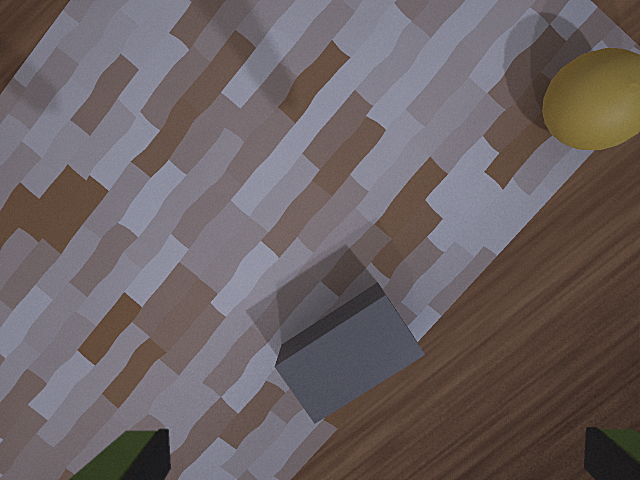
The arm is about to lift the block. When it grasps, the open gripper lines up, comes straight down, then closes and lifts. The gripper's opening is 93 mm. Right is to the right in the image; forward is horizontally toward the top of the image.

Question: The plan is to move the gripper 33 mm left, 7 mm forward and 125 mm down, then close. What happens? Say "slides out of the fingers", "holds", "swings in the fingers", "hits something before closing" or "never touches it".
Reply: hits something before closing

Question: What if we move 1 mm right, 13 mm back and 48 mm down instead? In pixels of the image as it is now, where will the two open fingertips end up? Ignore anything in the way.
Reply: (226, 399) and (494, 397)
